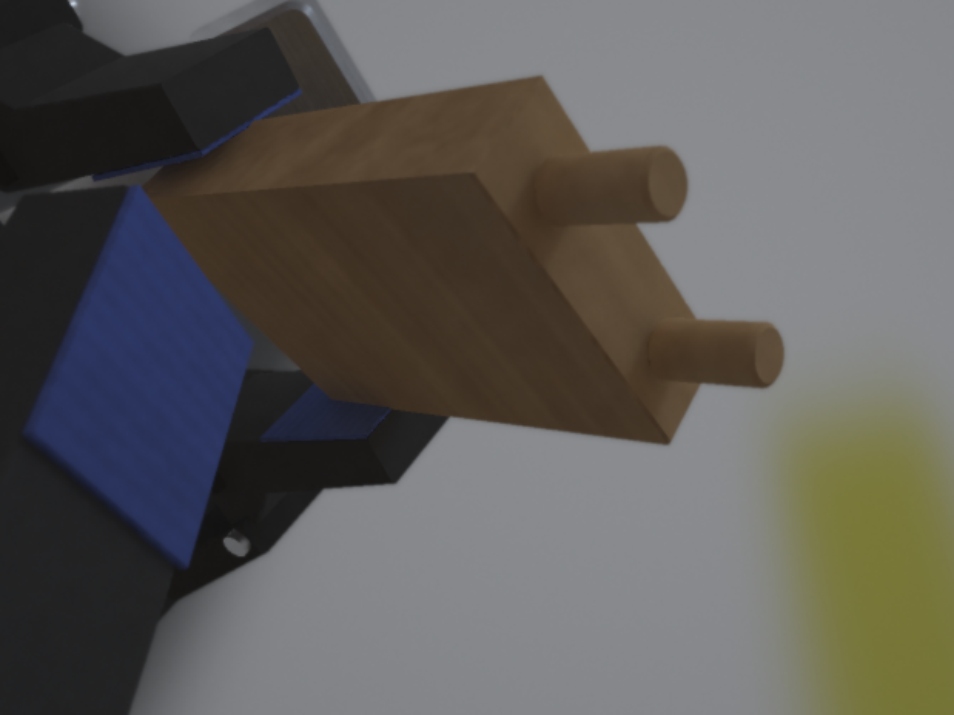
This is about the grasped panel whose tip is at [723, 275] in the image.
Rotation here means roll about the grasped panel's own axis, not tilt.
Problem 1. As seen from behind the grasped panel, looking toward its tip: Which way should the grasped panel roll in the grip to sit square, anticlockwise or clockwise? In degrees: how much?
14.2° anticlockwise
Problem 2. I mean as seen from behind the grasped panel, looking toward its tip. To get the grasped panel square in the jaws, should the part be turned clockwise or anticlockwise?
Anticlockwise
